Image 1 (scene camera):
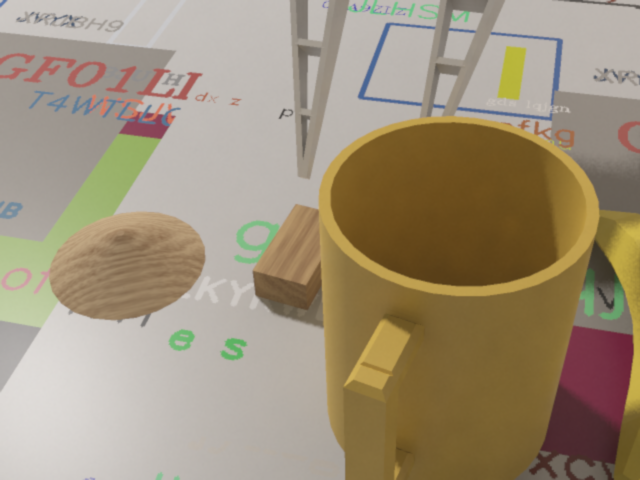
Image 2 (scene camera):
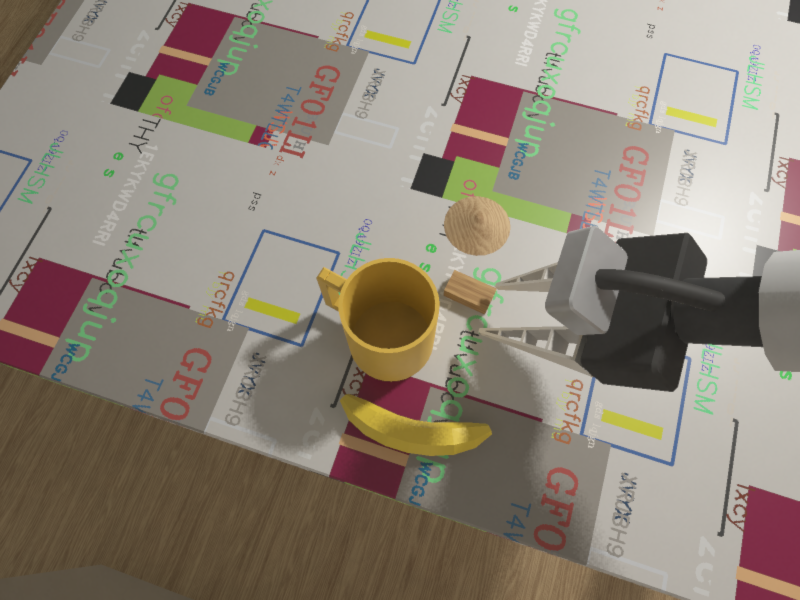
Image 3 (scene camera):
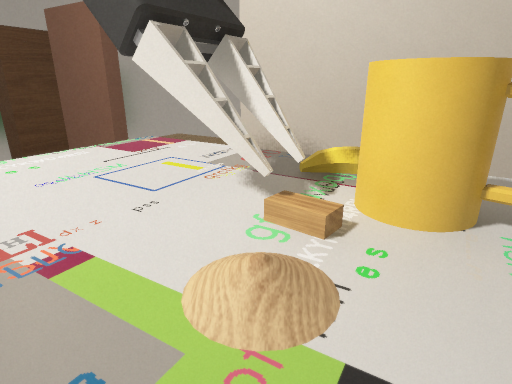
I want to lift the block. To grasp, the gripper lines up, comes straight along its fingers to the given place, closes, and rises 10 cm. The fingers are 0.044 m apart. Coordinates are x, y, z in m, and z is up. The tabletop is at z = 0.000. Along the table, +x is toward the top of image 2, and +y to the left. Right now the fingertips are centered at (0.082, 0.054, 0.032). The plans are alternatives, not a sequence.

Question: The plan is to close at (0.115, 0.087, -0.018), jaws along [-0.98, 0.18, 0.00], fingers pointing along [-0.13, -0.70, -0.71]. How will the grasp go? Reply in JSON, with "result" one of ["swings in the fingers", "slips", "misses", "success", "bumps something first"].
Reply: {"result": "bumps something first"}

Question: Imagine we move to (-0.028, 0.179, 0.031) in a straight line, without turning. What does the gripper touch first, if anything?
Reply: The mug

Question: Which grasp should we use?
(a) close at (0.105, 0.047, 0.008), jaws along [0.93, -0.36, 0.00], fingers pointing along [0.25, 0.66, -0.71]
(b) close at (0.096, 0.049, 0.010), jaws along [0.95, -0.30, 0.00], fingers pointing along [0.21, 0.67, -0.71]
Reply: (a)

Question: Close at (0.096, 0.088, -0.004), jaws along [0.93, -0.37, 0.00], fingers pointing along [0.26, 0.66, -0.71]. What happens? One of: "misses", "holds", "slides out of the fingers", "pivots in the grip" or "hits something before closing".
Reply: hits something before closing

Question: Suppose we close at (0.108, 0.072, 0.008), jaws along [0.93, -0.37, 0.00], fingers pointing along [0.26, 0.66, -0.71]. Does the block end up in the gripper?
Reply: Yes

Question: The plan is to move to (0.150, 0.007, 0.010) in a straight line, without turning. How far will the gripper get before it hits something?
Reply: All the way

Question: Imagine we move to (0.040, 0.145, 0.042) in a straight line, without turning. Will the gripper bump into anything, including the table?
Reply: Yes

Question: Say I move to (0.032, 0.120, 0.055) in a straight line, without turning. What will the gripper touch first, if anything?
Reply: The mug

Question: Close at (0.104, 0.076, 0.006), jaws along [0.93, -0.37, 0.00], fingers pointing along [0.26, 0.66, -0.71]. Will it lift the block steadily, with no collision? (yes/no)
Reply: yes

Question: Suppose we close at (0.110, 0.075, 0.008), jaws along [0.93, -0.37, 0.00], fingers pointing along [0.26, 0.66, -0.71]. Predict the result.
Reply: It's held firmly, and lifts cleanly.
